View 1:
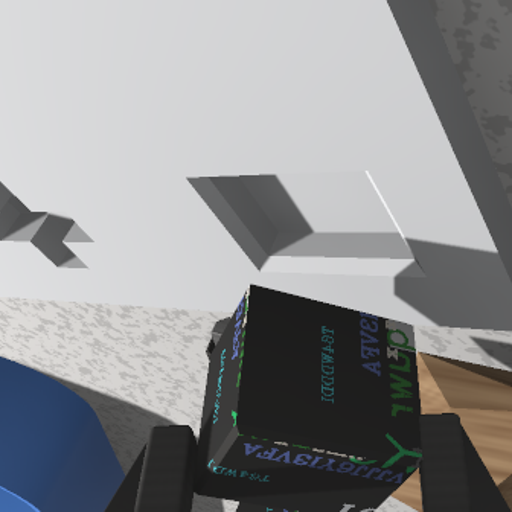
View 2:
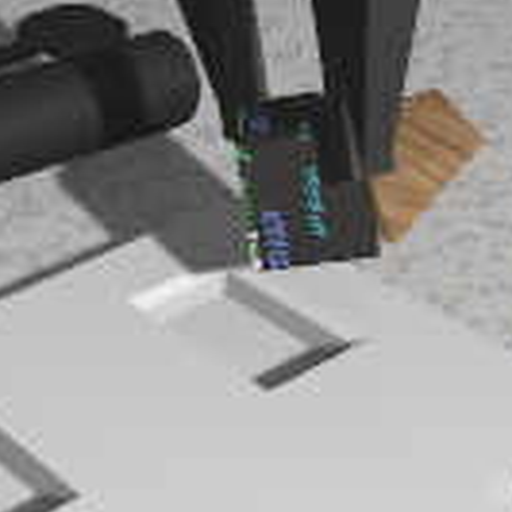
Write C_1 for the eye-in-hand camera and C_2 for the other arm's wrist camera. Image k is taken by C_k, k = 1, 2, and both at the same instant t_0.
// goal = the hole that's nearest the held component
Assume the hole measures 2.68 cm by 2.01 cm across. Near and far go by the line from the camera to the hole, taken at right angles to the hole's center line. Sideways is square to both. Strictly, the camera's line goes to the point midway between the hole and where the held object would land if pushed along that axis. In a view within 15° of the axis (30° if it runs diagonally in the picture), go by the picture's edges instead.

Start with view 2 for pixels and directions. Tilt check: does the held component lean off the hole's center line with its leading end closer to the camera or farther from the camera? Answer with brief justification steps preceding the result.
If it were straight, the held component would be seen about 58° from end-on
It's seen about 71° from end-on
Its rear end leans 71 - 58 = 13° farther from the camera, so its leading end points closer to the camera
=> closer
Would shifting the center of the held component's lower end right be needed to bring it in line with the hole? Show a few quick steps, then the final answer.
Leading end at (311, 240), hole at (246, 317)
Gap along the axis ≈ 11.2 mm
Pushed straight in, it lands at (301, 295)
Its miss has a component of 49.8 px right
Scale that way ≈ 6.36 px/mm
Offset = 49.8 / 6.36 = 7.8 mm
=> no
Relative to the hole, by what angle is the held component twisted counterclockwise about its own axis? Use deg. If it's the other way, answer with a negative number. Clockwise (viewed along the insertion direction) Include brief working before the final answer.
Across its leading end, its midline runs from (257, 247) to (367, 232)
Matched to the hole, that would run from (275, 257) to (347, 223)
So it's rolled about 46° clockwise
=> -46
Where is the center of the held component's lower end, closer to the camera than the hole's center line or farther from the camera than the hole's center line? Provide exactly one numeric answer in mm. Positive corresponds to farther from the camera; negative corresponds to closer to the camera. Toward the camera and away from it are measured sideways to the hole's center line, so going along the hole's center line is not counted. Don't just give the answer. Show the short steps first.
View 2: leading end at (311, 240), hole at (246, 317)
View 1: leading end at (310, 336), hole at (306, 227)
Let g be the gap along the axis, d the offset away from view 2's camera, and s the offset to the right in view 2
s ≈ 7.8 mm
In view 2 it looks 14.4 mm out along the axis: 0.82 g + 0.58 d - 0.01 s = 14.4
In view 1 it looks 6.9 mm across the axis (right is positive): 0.97 d - 0.26 s = 6.9
Solving: g = 11.1 mm, d = 9.2 mm
=> 9.2
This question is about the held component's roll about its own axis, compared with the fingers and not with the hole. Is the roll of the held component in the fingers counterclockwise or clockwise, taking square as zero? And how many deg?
27° clockwise
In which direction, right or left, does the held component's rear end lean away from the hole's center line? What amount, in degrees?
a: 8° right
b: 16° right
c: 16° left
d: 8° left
c
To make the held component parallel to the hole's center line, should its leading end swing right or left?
left
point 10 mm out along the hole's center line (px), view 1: (282, 284)
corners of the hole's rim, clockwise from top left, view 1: (202, 185), (360, 180), (411, 269), (263, 265)
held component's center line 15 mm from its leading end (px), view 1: (307, 430)
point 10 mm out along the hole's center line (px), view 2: (254, 268)
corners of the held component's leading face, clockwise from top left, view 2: (255, 225), (361, 210), (375, 257), (259, 271)
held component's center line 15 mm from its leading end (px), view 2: (299, 154)
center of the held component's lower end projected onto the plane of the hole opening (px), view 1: (333, 274)
